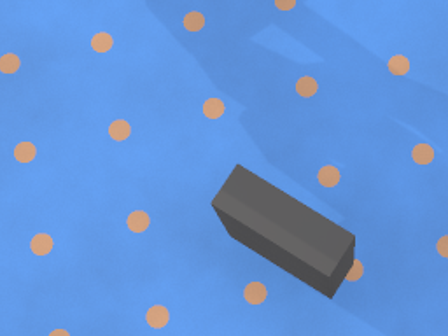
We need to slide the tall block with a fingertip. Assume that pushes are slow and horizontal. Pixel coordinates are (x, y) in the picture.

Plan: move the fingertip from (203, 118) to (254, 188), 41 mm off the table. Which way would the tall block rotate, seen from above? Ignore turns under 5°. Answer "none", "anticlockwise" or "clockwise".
none
